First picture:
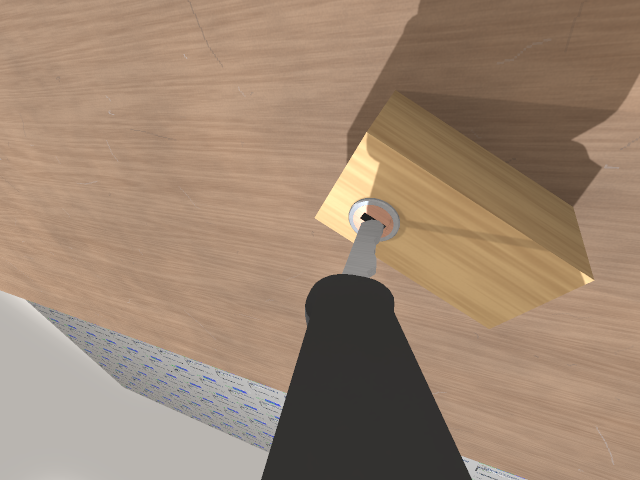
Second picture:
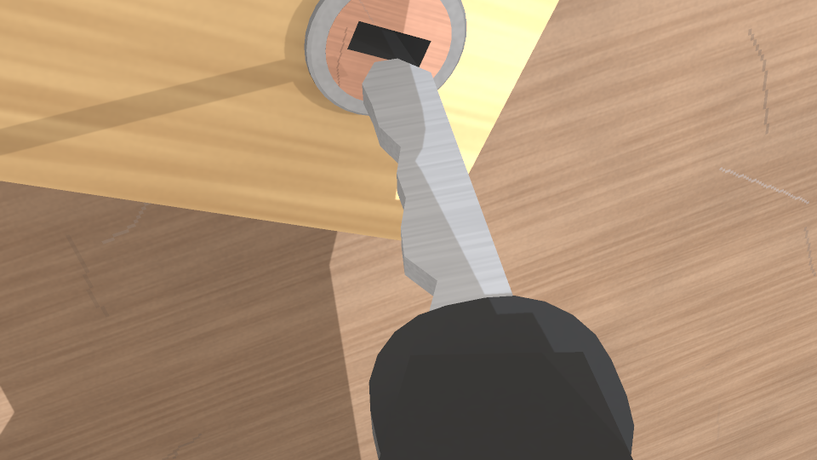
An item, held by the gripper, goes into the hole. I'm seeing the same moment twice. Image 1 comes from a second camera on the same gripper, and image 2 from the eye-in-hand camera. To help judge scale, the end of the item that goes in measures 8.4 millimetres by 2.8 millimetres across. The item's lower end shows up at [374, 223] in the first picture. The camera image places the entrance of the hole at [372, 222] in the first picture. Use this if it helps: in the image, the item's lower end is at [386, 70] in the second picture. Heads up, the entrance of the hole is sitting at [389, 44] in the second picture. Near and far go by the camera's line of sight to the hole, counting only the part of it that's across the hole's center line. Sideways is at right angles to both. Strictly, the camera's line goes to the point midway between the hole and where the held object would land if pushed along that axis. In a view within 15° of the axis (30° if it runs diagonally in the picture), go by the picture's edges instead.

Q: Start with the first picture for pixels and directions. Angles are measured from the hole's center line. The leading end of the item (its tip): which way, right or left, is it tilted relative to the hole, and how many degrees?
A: Left, 3°
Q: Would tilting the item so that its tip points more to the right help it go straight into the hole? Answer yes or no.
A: yes
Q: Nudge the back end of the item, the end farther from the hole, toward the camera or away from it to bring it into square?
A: Away from it
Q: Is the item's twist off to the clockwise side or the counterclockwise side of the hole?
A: counterclockwise
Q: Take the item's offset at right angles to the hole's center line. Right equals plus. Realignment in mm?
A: -1 mm
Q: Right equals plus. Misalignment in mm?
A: 1 mm
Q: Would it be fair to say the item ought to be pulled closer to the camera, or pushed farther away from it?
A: pushed
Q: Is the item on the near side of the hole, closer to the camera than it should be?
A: Yes
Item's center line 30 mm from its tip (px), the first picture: [359, 276]
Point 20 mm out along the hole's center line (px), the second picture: [455, 143]
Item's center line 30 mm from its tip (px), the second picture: [458, 292]
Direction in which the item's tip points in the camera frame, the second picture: [-0.23, -0.76, 0.61]
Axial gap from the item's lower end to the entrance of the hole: 2 mm
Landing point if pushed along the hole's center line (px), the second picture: [379, 59]
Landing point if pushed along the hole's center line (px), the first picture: [376, 219]
